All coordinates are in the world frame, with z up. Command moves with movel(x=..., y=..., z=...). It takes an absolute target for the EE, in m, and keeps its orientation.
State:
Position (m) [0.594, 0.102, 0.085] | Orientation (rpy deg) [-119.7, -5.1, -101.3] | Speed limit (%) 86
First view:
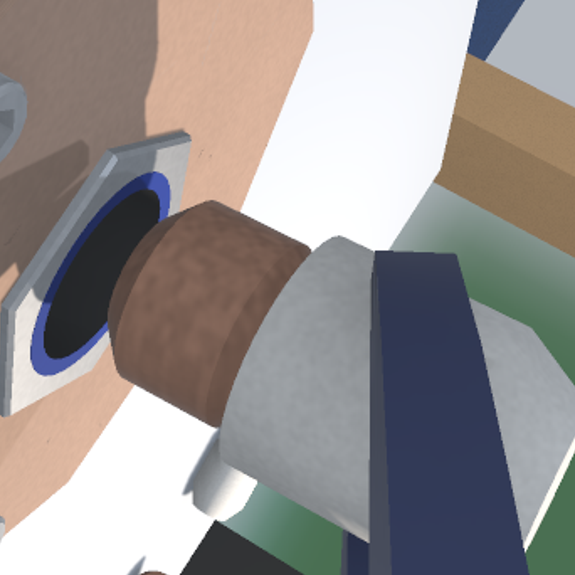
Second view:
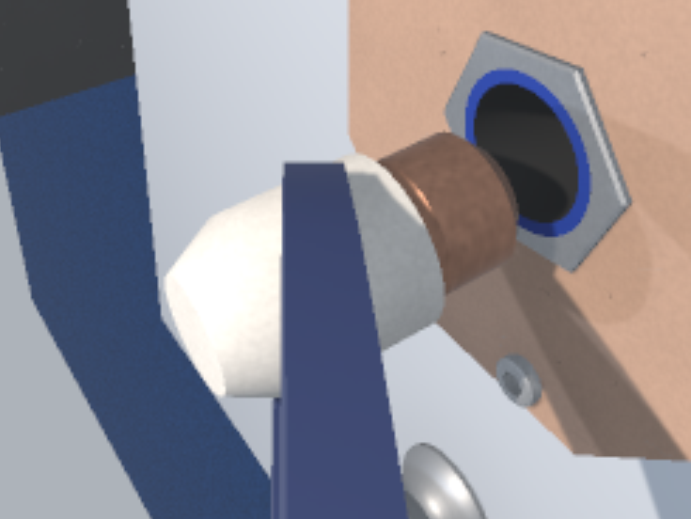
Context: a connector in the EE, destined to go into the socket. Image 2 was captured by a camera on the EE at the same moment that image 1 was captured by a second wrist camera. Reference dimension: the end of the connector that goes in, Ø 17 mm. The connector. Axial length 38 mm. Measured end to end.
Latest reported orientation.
[-119.7, -5.1, -101.3]

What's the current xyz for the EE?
[0.594, 0.102, 0.085]

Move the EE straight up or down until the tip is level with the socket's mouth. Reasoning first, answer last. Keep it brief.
Now at [0.594, 0.102, 0.085]
Move by [0.000, 0.000, -0.005]
x: 0.594 + 0.000 = 0.594
y: 0.102 + 0.000 = 0.102
z: 0.085 - 0.005 = 0.080
Final answer: movel(x=0.594, y=0.102, z=0.080)

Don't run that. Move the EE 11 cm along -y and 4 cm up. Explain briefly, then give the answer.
Now at [0.594, 0.102, 0.085]
Move by [0.000, -0.110, 0.040]
x: 0.594 + 0.000 = 0.594
y: 0.102 - 0.110 = -0.008
z: 0.085 + 0.040 = 0.125
Final answer: movel(x=0.594, y=-0.008, z=0.125)
